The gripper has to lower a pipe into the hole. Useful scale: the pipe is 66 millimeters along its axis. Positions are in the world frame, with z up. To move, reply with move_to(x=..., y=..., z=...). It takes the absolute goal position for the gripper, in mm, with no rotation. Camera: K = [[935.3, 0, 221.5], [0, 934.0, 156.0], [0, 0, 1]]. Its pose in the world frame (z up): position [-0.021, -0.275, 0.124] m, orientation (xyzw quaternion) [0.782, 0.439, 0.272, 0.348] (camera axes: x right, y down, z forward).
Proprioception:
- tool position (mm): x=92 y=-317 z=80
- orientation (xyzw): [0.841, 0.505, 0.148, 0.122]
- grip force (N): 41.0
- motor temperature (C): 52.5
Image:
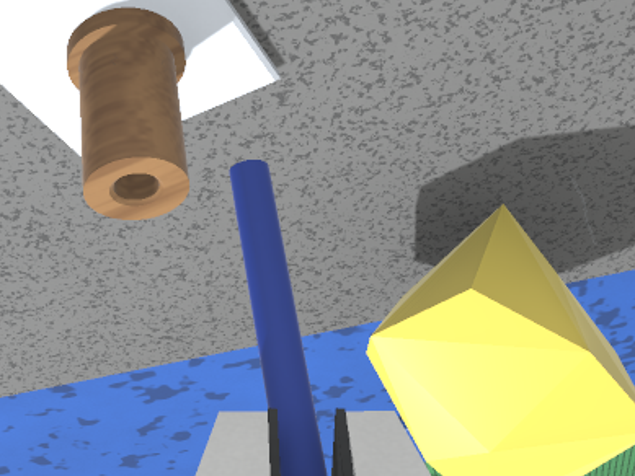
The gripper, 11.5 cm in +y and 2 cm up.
move_to(x=92, y=-202, z=100)
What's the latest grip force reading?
41.0 N
